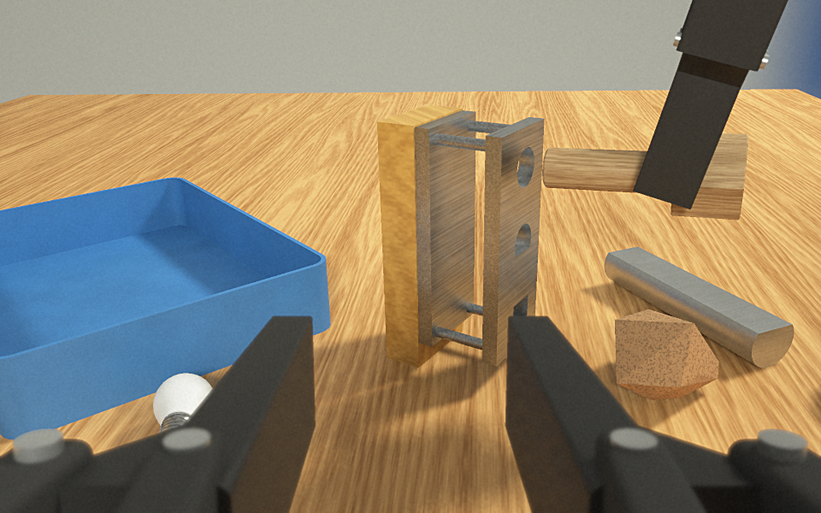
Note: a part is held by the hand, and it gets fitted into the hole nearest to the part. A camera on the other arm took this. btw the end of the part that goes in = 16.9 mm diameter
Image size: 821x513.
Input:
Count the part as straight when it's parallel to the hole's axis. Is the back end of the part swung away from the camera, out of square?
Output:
Yes
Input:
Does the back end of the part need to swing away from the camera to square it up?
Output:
No
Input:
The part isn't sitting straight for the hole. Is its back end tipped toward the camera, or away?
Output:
Away
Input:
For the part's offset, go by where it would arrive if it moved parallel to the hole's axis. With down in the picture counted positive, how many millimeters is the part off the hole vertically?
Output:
-1.1 mm
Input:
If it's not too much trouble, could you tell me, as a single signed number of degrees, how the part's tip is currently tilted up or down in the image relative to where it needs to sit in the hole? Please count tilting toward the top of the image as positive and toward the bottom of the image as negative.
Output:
-5.0°
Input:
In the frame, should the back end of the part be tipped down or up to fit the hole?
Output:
down
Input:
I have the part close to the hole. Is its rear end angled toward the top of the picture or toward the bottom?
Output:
Top
